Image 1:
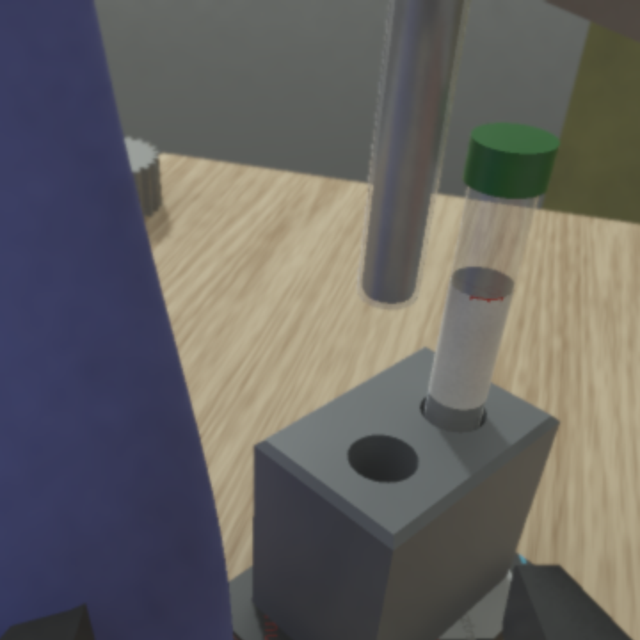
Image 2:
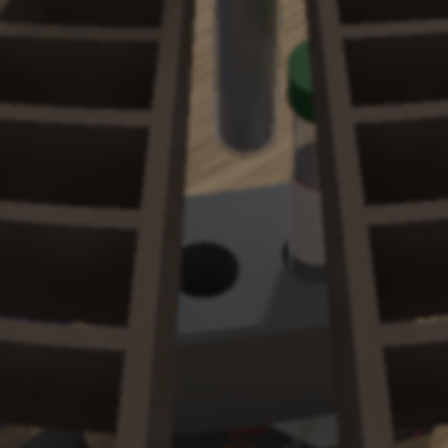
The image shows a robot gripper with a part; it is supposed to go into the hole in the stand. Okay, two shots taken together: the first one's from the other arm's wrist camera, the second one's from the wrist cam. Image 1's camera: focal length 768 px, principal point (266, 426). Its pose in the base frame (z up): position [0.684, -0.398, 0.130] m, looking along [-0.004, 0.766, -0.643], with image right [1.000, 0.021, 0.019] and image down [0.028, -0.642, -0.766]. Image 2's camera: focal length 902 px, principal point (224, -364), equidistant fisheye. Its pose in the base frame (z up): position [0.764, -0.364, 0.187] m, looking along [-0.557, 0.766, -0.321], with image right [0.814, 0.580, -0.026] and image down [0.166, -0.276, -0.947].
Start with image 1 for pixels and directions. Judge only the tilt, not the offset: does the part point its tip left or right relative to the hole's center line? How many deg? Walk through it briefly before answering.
Tip at (387, 295)
30 mm back along its center line: (411, 123)
If it were straight, that would be at (410, 124)
The difference has a component of 1.1 px right
At about 6.58 px/mm, that's 1.1 / 6.58 = 0.2 mm
Its upper end leans asin(0.2 / 30) = 0° that way
Answer: 0 degrees
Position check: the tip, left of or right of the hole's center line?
left
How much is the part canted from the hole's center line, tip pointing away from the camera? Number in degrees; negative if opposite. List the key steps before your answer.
If it were straight, the part would be seen about 60° from end-on
It's seen about 61° from end-on
Its upper end leans 61 - 60 = 1° farther from the camera, so its tip points closer to the camera
Answer: -1
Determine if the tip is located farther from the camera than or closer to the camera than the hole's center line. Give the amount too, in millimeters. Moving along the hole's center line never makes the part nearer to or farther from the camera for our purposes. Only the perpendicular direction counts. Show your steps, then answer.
Image 1: tip at (387, 295), hole at (382, 458)
Image 2: tip at (245, 137), hole at (203, 269)
Let g be the gap along the axis, d the offset away from image 1's camera, and s the offset to the right in image 1
s ≈ -3.5 mm
In image 1 it looks 28.7 mm out along the axis: 0.75 g + 0.66 d + 0.01 s = 28.7
In image 2 it looks 9.2 mm across the axis (right is positive): 0.77 d + 0.63 s = 9.2
Solving: g = 25.3 mm, d = 14.8 mm
Answer: farther, 14.8 mm
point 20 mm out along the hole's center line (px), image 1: (396, 369)
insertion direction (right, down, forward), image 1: [-0.02, 0.77, 0.64]
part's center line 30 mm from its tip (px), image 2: (246, 15)
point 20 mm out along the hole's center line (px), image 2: (198, 211)
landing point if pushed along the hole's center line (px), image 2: (247, 215)
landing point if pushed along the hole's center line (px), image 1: (371, 406)
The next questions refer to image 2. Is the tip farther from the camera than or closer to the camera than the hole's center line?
farther
